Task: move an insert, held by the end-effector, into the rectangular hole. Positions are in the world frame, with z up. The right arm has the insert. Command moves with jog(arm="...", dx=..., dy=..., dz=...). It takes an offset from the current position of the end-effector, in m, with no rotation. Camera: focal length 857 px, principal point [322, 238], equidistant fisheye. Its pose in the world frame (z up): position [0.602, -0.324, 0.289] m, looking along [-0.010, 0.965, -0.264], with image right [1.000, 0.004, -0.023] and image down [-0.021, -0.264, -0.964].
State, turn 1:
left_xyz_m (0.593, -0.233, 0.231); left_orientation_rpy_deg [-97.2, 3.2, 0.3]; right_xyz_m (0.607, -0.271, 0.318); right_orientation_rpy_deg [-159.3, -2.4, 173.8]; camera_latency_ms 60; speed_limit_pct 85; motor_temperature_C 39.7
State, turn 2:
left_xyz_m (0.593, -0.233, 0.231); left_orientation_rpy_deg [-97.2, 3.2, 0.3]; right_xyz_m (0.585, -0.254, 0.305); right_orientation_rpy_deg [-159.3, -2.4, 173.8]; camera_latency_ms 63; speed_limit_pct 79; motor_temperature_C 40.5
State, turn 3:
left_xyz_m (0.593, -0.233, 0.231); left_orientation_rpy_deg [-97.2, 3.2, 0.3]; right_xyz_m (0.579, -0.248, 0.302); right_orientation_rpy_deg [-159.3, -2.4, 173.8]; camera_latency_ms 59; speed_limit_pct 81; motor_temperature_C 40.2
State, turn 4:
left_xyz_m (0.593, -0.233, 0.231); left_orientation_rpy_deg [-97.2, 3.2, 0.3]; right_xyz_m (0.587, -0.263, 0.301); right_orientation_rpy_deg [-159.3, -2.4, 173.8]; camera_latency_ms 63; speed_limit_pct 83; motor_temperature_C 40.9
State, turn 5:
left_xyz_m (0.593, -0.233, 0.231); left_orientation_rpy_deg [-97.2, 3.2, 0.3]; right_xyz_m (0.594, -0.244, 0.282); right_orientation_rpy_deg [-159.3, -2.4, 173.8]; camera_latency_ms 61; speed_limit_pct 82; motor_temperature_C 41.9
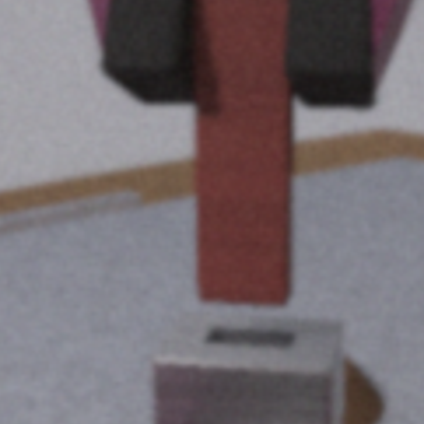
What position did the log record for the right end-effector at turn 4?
(0.587, -0.263, 0.301)
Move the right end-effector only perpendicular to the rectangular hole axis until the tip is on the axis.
jog(arm="right", dx=0.000, dy=0.002, dz=0.000)
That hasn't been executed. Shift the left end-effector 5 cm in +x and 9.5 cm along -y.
jog(arm="left", dx=0.050, dy=-0.095, dz=0.000)
